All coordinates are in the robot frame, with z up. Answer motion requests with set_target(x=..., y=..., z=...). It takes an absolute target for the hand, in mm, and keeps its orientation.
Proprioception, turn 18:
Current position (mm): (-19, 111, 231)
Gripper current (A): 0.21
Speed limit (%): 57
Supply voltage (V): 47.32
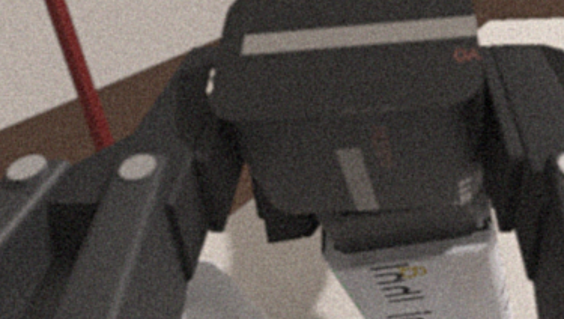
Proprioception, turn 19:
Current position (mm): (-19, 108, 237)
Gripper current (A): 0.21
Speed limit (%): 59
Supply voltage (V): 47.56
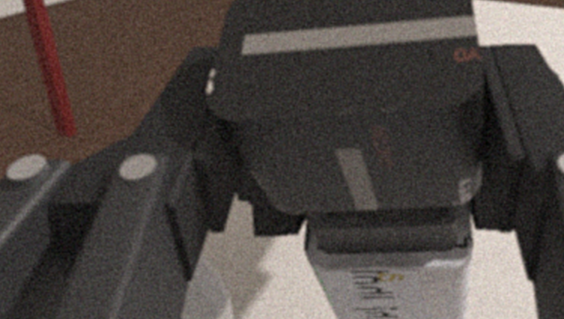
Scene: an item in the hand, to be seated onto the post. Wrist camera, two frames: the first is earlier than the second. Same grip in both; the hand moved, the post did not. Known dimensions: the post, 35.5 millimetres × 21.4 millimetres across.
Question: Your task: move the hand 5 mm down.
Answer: set_target(x=-19, y=108, z=232)
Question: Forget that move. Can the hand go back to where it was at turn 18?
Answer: set_target(x=-19, y=111, z=231)
